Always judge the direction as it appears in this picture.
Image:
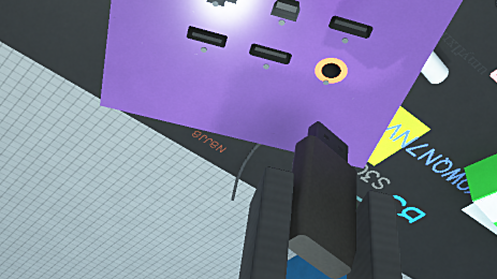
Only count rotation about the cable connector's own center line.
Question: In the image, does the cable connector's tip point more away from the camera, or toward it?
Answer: Away
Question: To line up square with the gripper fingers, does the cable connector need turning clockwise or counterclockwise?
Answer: Counterclockwise
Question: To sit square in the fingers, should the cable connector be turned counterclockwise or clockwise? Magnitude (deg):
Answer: Counterclockwise, 28 degrees
